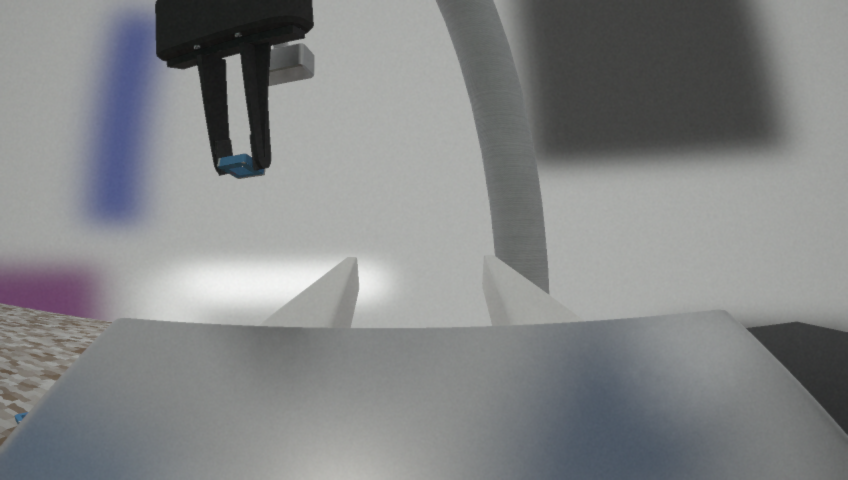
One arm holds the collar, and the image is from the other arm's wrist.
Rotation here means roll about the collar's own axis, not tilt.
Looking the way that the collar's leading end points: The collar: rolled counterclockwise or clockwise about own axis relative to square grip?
Clockwise
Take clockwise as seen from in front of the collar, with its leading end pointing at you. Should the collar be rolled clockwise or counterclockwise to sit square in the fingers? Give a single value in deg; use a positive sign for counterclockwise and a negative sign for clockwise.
-6
